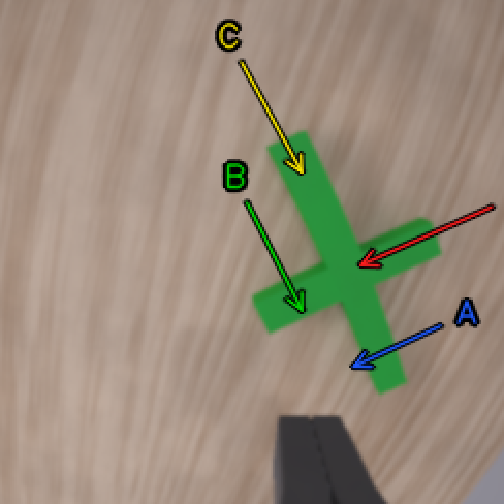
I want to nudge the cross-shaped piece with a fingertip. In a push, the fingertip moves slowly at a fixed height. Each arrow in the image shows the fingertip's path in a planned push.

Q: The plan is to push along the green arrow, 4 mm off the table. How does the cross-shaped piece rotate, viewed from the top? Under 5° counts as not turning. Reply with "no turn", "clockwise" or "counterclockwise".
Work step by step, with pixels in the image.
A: The push goes from [246, 202] to [301, 310].
In the image, it goes mostly down.
The center of mass is at [348, 273].
The push's line passes left of the center of mass.
Pushing down, left of the center of mass, turns it counterclockwise.
Answer: counterclockwise
